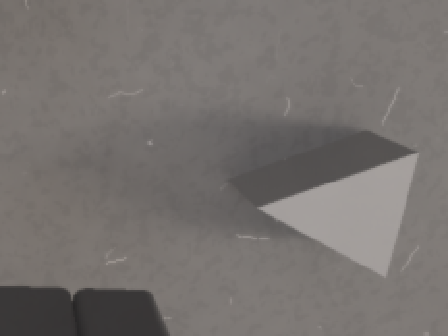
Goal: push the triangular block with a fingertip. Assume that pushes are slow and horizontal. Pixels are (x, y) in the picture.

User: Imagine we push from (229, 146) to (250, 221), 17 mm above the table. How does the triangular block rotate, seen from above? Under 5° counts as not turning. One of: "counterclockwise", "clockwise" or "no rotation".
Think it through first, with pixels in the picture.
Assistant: In the picture, it goes mostly down.
The center of mass is at (330, 198).
The push's line passes left of the center of mass.
Pushing down, left of the center of mass, turns it counterclockwise.
Answer: counterclockwise
